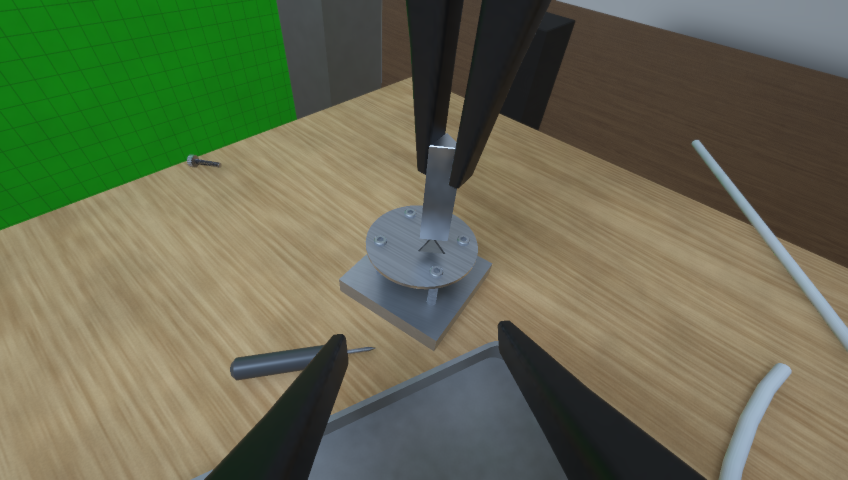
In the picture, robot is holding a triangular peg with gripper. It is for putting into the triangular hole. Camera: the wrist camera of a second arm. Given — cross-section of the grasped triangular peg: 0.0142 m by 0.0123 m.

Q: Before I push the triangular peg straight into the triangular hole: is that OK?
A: Yes. It's lined up and straight, so push it straight in.
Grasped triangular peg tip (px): (433, 234)
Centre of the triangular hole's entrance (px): (432, 246)
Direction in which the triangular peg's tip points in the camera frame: [-0.07, 0.69, 0.72]
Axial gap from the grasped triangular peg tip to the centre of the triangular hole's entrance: 0.0091 m
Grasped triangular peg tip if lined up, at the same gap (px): (433, 234)
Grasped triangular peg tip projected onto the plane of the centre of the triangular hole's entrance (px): (432, 246)
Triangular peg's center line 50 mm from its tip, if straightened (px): (446, 149)
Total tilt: 0.4 deg
